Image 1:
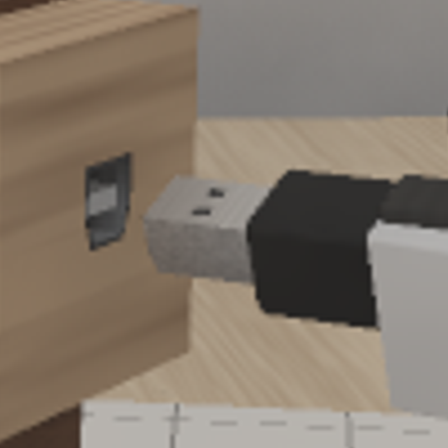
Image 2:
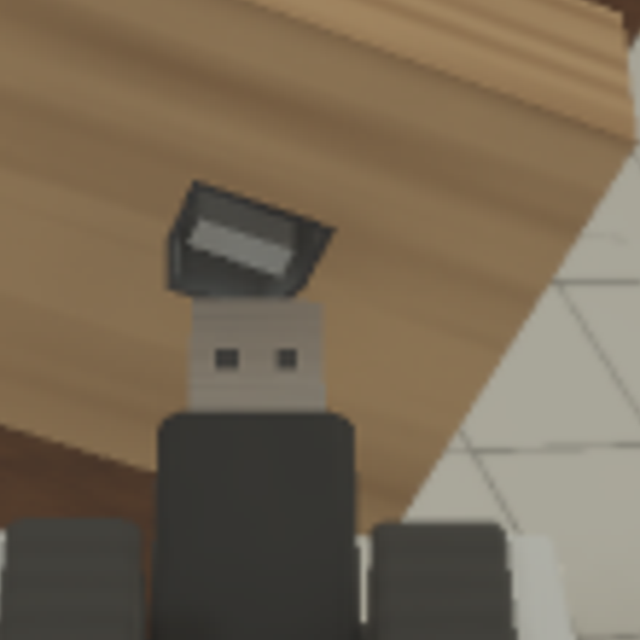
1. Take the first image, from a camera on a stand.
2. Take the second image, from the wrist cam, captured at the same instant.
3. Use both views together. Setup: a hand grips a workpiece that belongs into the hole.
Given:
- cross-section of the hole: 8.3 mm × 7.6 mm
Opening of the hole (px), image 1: (107, 202)
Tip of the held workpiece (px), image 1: (162, 226)
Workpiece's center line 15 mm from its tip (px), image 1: (301, 244)
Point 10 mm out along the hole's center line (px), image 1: (196, 215)
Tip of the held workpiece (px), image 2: (256, 343)
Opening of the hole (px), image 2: (240, 255)
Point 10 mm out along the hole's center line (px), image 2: (233, 359)
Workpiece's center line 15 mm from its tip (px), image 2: (256, 511)
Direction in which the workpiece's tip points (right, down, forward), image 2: [0.01, -0.72, 0.70]
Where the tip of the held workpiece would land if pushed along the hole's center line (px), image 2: (259, 291)
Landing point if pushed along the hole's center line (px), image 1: (118, 219)
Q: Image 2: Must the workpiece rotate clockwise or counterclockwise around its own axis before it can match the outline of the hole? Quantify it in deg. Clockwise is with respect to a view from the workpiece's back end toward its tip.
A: 21.4° clockwise
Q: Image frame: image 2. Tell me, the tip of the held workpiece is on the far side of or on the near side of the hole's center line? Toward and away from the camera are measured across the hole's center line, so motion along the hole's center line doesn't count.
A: Far side
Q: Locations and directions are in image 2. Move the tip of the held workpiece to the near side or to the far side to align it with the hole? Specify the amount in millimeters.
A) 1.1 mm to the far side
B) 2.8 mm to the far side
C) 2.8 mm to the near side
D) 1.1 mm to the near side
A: C
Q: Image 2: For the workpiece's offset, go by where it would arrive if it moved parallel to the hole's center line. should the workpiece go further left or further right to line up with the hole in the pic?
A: further left
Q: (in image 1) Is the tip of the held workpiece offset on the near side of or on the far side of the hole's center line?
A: Far side
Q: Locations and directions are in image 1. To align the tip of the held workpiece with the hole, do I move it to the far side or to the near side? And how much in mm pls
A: 2.7 mm to the near side
